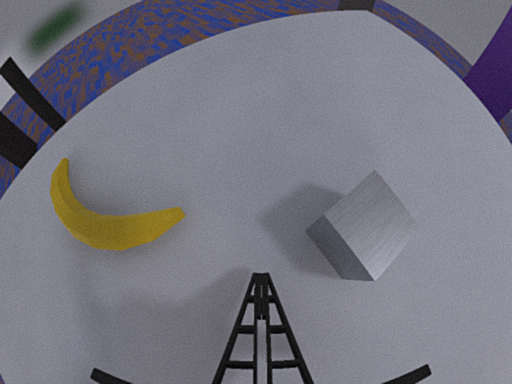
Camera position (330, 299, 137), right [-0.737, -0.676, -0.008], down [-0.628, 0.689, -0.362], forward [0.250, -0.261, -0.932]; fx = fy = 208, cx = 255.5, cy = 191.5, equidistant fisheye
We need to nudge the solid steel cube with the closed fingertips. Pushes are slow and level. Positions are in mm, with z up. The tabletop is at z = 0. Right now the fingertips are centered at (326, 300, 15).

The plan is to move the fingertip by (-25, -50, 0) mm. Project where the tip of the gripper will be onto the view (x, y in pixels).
(344, 238)

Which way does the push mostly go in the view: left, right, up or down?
right

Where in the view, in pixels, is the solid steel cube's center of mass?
(359, 229)

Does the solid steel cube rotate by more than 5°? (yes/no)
no

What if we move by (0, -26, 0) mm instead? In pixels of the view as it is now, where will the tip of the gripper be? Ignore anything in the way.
(290, 242)

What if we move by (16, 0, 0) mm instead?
(240, 256)
